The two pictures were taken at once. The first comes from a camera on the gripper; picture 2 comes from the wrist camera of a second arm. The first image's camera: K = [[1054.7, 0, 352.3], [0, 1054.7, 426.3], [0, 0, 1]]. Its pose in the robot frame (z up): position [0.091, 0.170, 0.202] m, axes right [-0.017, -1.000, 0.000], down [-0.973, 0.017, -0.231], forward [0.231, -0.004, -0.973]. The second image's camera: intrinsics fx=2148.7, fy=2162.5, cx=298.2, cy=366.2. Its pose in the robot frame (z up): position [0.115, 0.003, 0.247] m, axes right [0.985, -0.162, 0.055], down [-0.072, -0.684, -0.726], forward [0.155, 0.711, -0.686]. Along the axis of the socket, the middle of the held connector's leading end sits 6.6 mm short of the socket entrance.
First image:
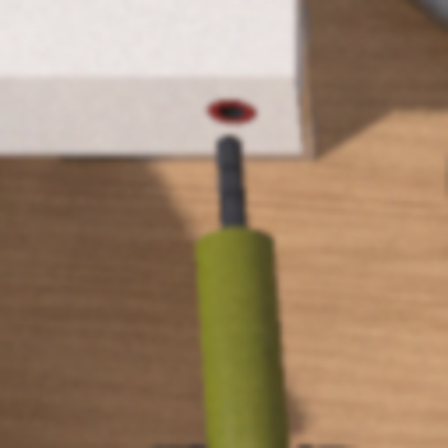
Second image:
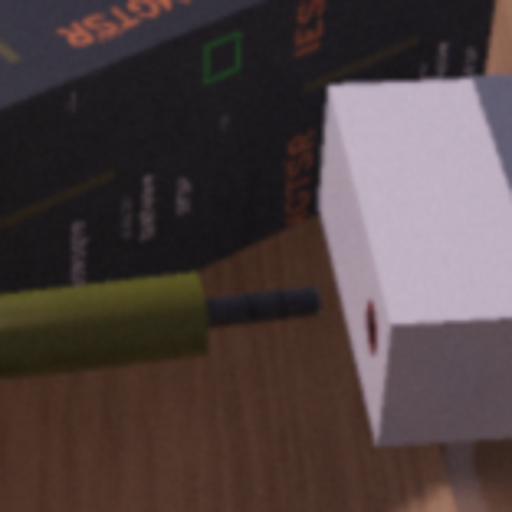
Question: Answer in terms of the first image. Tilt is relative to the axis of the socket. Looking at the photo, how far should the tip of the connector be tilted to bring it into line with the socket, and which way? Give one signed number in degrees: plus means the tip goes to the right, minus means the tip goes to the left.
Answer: 5.1°
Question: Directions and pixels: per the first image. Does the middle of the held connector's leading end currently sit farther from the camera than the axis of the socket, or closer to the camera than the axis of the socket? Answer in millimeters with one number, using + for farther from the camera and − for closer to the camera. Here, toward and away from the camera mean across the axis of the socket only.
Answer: -5
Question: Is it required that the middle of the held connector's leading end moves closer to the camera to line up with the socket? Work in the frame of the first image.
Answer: No
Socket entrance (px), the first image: (231, 112)
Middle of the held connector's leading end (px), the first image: (228, 139)
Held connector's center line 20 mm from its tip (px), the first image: (238, 290)
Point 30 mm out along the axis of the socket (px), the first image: (225, 331)
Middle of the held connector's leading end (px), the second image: (319, 300)
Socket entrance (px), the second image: (372, 327)
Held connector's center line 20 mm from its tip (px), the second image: (148, 320)
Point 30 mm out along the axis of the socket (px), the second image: (116, 342)
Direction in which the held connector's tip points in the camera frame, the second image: [0.97, -0.12, 0.21]
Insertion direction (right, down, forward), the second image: [0.99, -0.06, 0.14]
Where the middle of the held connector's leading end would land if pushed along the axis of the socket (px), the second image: (375, 297)
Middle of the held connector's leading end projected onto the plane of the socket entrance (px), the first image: (229, 90)
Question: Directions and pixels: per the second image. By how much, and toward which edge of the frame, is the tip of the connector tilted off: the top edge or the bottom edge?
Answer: 3.5° toward the top edge
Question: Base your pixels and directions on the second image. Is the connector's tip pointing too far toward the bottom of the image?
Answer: No
